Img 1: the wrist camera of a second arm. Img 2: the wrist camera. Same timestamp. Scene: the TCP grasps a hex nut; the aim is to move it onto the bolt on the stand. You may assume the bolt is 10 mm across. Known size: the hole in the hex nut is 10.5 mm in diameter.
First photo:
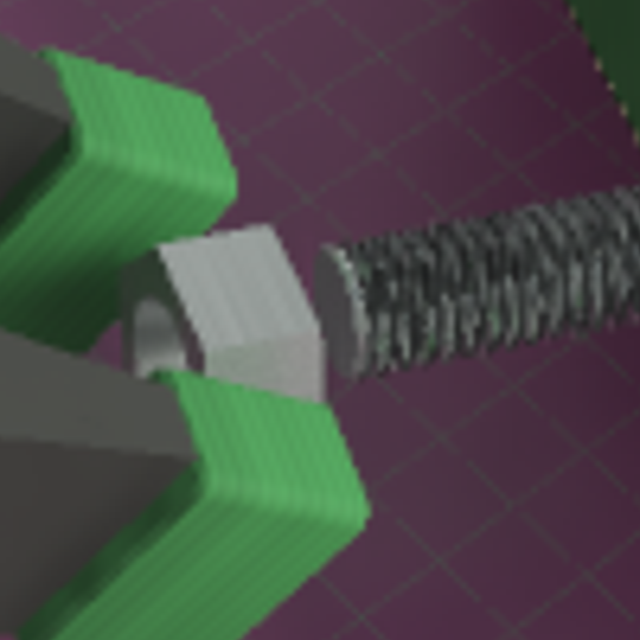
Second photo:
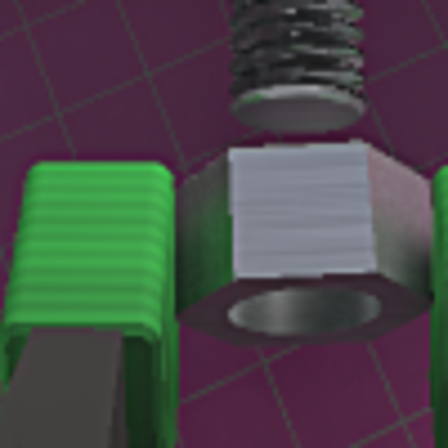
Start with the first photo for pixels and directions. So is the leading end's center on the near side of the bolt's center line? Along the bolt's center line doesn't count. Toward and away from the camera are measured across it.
no
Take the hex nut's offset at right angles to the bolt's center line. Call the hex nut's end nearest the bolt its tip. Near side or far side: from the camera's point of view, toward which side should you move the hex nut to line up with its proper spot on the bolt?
Near side
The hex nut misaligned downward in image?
Yes
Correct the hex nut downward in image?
No
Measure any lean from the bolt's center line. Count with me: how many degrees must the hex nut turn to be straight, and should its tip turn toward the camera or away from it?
6 degrees, toward the camera.
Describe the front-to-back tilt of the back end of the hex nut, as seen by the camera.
Leaning toward the camera
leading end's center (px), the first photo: (276, 348)
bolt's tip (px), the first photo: (334, 313)
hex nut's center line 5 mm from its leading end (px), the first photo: (209, 361)
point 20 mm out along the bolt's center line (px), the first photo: (55, 368)
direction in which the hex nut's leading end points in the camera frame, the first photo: [0.94, -0.18, 0.28]
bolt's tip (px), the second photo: (297, 115)
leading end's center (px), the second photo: (297, 184)
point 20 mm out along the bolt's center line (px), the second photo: (299, 431)
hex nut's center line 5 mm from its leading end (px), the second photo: (302, 257)
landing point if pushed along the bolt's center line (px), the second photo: (297, 126)
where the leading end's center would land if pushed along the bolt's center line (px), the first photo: (330, 337)
